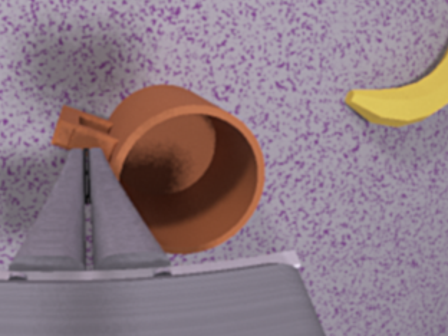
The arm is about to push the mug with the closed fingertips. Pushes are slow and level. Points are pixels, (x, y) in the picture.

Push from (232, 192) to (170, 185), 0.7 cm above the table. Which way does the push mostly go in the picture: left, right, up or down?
left

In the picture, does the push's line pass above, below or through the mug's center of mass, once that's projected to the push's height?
Below it

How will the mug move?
It slides, and turns clockwise by about 20° (seen from above).
